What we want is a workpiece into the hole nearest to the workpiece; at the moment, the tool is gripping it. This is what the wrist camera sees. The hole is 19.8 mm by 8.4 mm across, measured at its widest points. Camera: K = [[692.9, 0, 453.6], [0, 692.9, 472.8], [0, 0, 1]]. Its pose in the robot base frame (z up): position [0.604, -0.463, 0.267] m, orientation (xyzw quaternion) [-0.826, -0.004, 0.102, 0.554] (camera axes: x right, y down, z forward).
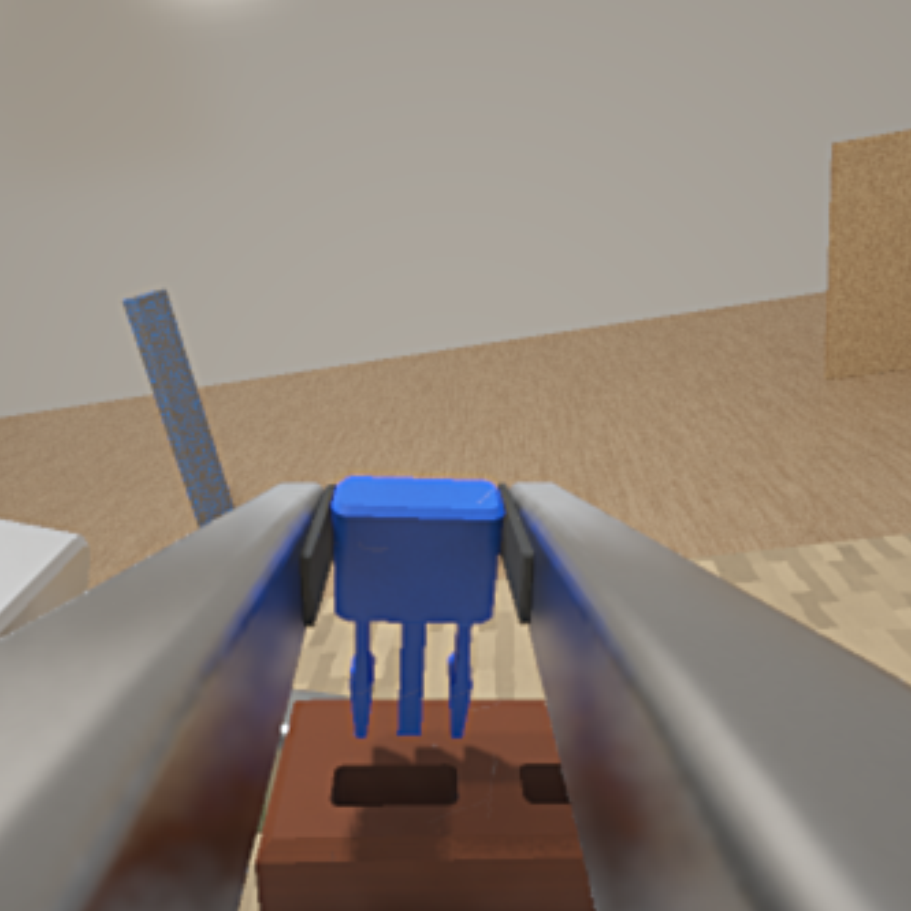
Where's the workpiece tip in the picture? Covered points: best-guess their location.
[409, 720]
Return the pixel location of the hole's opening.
[395, 784]
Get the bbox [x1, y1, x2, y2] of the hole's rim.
[328, 763, 459, 807]
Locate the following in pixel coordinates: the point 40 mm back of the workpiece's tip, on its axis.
[418, 502]
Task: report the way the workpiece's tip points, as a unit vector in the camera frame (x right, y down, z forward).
[-0.06, 0.90, 0.44]
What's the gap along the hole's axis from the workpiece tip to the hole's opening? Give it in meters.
0.0074 m
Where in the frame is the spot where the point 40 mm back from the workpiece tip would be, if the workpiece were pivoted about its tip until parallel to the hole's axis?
[412, 491]
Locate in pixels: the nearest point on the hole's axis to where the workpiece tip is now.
[395, 747]
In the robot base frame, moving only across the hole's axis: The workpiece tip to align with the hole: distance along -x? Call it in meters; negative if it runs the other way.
0.0010
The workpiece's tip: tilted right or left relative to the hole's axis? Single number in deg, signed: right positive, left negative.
-1
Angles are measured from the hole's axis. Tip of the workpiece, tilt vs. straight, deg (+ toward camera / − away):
-5°
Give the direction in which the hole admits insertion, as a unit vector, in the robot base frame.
[-0.20, -0.03, -0.98]
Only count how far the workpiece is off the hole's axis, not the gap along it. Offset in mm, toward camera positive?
-5.8 mm
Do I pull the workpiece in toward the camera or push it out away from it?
Pull it in toward the camera, 5.8 mm.
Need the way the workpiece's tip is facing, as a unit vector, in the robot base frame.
[-0.23, 0.05, -0.97]
